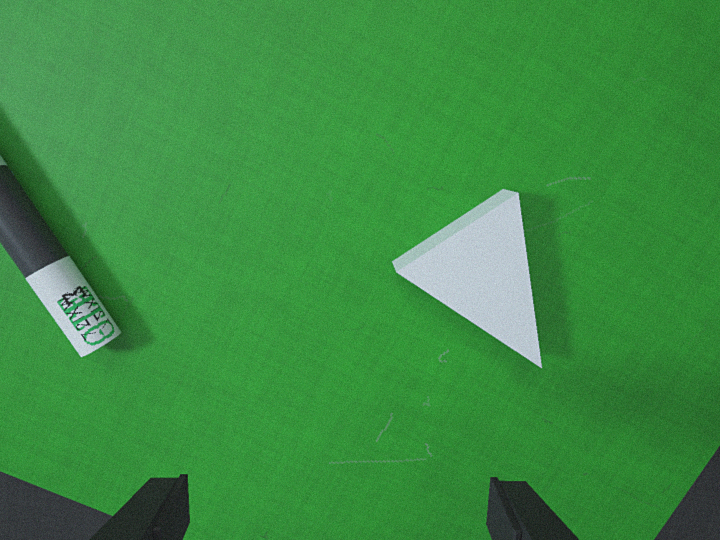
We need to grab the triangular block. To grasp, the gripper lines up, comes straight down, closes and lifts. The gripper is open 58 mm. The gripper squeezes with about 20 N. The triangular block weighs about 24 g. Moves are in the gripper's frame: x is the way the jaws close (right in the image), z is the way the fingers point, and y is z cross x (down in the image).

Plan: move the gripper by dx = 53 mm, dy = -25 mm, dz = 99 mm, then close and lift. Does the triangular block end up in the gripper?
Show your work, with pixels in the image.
Open fingertips: (411, 267) and (568, 271)
Their height above the table: 10 mm
Way in: a finger hits the triangular block at (412, 282).
Answer: No

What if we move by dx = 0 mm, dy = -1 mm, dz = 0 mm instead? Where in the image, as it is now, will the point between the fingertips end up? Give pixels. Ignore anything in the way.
(339, 493)

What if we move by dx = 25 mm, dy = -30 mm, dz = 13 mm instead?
(464, 330)

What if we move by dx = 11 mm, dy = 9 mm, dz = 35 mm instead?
(382, 445)
